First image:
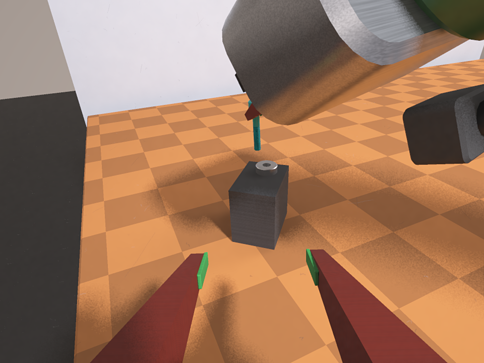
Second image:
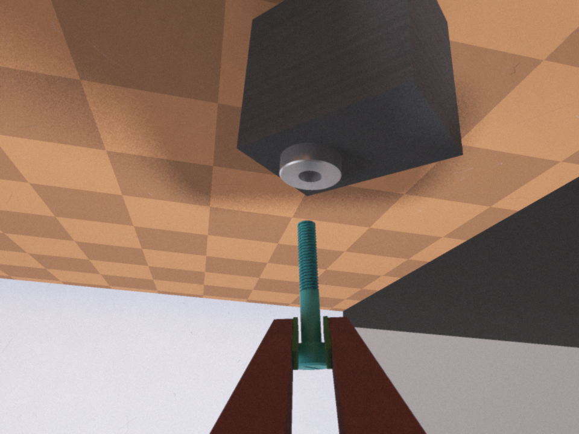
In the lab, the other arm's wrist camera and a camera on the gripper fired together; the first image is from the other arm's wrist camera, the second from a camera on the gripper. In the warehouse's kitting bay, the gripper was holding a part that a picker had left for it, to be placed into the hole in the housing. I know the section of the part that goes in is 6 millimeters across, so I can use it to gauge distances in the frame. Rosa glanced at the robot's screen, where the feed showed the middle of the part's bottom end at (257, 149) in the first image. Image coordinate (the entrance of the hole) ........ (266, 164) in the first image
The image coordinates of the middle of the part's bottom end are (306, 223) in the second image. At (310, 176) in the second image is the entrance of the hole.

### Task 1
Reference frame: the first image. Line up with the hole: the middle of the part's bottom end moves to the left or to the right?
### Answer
Right
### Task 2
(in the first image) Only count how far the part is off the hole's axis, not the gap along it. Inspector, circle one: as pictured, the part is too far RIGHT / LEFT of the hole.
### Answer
Left
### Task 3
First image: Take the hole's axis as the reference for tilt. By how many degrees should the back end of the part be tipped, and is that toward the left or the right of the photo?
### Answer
2°, toward the right.
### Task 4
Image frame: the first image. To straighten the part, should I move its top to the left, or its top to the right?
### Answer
Top to the right
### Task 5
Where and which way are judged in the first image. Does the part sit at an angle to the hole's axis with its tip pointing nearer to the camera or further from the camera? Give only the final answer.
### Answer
Further
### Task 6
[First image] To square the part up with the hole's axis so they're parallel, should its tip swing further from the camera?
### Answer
No
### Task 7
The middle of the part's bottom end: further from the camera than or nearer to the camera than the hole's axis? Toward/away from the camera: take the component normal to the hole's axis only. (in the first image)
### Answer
Further
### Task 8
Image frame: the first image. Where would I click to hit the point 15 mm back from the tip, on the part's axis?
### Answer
(256, 133)
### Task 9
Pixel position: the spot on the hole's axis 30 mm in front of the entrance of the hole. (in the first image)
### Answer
(266, 131)
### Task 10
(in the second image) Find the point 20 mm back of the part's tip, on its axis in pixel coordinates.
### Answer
(309, 284)
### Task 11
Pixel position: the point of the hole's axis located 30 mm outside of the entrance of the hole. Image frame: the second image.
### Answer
(306, 273)
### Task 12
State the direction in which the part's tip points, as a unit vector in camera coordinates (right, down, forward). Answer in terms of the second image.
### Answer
[-0.02, -0.90, 0.44]
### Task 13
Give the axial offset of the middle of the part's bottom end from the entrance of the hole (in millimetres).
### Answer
10.2
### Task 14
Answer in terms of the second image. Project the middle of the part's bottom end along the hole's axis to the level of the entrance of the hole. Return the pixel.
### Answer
(307, 195)
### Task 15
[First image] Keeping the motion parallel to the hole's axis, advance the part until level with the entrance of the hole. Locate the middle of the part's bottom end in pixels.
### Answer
(257, 159)
